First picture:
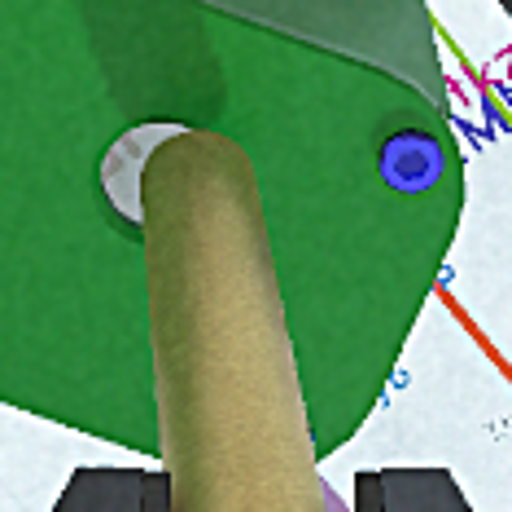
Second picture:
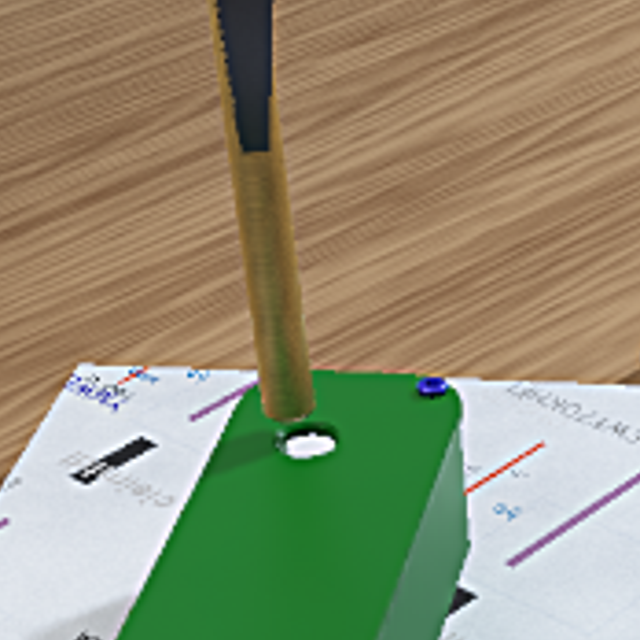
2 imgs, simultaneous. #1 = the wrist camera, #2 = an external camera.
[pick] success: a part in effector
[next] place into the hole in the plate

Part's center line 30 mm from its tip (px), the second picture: (265, 228)
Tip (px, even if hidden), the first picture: (196, 177)
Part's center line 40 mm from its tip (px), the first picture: (238, 461)
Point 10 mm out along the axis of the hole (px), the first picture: (156, 240)
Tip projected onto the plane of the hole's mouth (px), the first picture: (197, 160)
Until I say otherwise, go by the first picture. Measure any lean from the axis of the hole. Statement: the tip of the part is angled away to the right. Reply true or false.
false
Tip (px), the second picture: (290, 414)
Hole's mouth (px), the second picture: (306, 438)
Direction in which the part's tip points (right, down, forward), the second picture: [0.06, 0.87, 0.49]
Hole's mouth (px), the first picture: (162, 183)
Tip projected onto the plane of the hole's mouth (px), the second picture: (292, 432)
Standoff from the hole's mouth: 3.1 mm
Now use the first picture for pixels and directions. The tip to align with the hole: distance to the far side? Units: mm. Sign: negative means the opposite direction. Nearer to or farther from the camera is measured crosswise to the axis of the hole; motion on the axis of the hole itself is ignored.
2.1
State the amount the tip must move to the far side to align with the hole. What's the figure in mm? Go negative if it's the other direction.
2.1
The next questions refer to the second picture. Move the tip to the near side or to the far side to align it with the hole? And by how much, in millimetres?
Near side, 2.4 mm
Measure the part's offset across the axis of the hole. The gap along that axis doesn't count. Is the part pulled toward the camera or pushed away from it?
pushed
